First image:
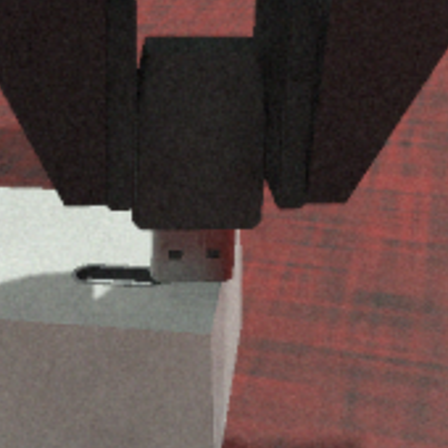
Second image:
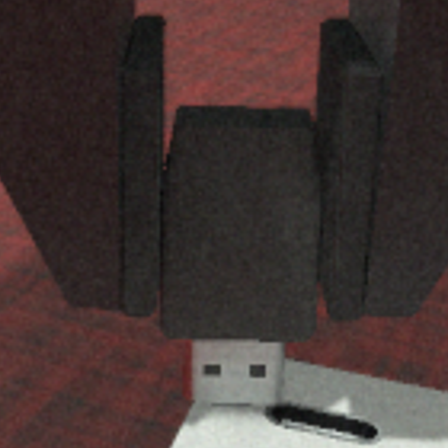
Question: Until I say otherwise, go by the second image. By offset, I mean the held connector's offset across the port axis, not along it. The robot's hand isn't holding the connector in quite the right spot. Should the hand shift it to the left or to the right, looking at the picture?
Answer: It should shift it to the right.
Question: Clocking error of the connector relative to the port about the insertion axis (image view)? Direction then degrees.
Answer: CCW 14 deg
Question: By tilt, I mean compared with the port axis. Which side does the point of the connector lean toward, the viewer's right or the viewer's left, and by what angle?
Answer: The viewer's right, 4°
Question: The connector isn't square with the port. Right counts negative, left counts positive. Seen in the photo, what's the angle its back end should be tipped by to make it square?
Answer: -4°
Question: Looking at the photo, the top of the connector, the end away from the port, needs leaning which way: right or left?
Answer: right
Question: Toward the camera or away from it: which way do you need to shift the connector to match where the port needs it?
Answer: Toward
